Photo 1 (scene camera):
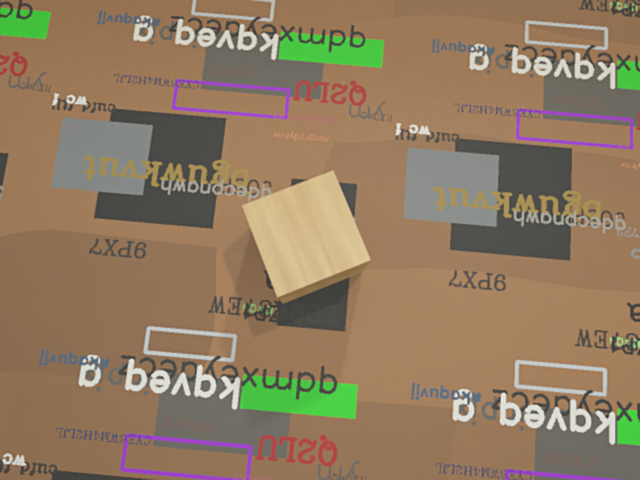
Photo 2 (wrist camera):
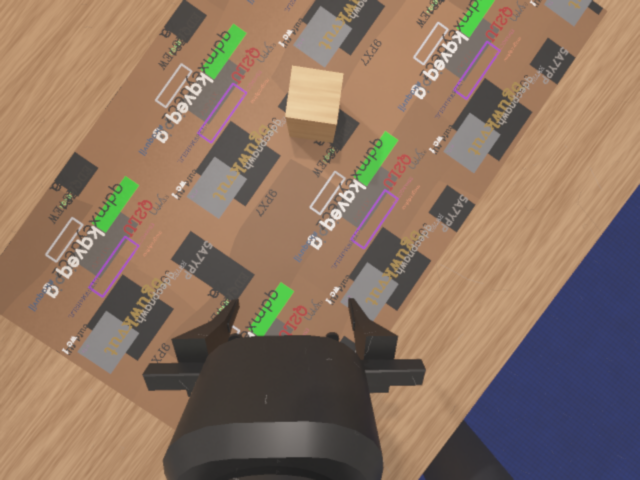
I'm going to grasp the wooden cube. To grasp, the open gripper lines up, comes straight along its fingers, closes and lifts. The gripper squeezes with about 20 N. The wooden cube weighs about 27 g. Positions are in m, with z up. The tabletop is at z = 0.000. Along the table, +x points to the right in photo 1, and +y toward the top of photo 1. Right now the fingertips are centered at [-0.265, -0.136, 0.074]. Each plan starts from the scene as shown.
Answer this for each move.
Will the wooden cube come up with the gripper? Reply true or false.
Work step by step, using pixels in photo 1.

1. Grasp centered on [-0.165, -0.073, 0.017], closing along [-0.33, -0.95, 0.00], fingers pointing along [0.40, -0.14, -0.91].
Open fingertips: [224, 294] and [276, 155]
Their height above the table: 0.017 m
Way in: clear.
The fingers overlap it by 0.010 m from their tips.
They meet a corner or a slope.
That's too steep for friction to hold.
Answer: false

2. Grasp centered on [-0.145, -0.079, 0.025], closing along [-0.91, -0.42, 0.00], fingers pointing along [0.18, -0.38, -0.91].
Open fingertips: [229, 268] and [371, 203]
Their height above the table: 0.025 m
Way in: clear.
The fingers overlap it by 0.013 m from their tips.
Width at the pads: 0.035 m
Once gripped, the pads press on it head-on.
Weight: about 27 g
Center of mass: [306, 241]
The pads can hold that.
Answer: true

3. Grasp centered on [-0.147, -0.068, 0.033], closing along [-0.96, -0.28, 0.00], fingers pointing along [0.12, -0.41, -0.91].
Open fingertips: [217, 221] and [372, 178]
Their height above the table: 0.033 m
Way in: clear.
The fingers overlap it by 0.004 m from their tips.
Width at the pads: 0.035 m
Once gripped, the pads press on it head-on.
Weight: about 27 g
Center of mass: [306, 241]
The pads can hold that.
Answer: true

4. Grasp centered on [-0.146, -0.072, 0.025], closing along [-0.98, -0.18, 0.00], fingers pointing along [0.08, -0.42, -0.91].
Open fingertips: [221, 230] and [374, 202]
Their height above the table: 0.025 m
Way in: clear.
The fingers overlap it by 0.013 m from their tips.
Width at the pads: 0.037 m
Once gripped, the pads press on it about 5° from head-on.
Weight: about 27 g
Center of mass: [306, 241]
The pads can hold that.
Answer: true

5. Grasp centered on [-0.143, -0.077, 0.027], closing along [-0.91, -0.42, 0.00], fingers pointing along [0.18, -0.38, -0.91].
Open fingertips: [233, 262] and [376, 196]
Their height above the table: 0.027 m
Way in: clear.
The fingers overlap it by 0.011 m from their tips.
Width at the pads: 0.035 m
Once gripped, the pads press on it head-on.
Weight: about 27 g
Center of mass: [306, 241]
The pads can hold that.
Answer: true
